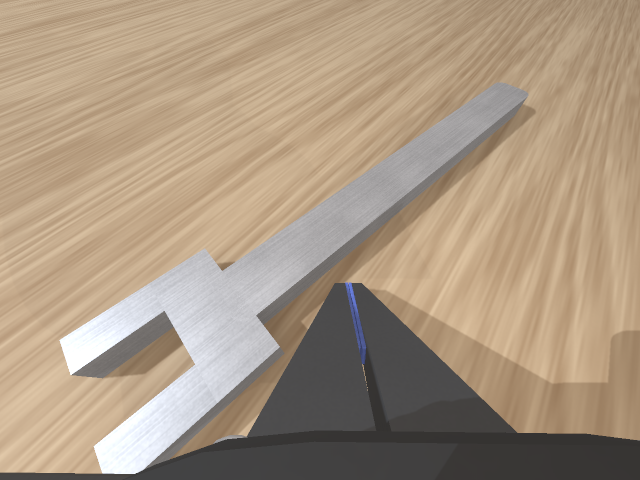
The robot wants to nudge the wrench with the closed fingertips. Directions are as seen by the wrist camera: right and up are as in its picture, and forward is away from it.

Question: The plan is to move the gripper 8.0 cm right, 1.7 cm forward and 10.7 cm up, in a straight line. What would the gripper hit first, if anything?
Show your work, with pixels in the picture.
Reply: Path of the gripper's tip: (347, 288) to (529, 30)
Height above the table: 0.7 cm to 5.1 cm
Nothing is in the way.
Answer: Nothing
